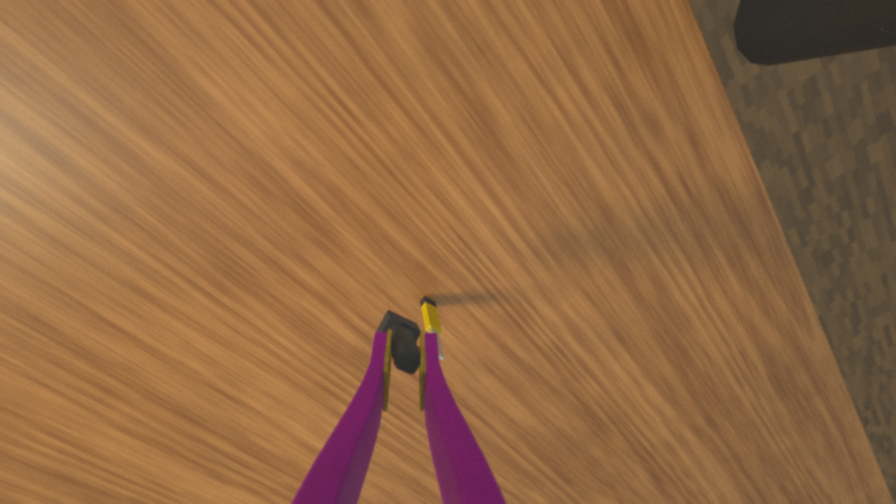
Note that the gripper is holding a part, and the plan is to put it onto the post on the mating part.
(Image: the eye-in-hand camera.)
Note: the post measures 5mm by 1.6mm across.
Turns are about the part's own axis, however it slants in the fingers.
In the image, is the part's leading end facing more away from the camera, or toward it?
away
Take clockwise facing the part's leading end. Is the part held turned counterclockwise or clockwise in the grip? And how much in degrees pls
counterclockwise, 27 degrees
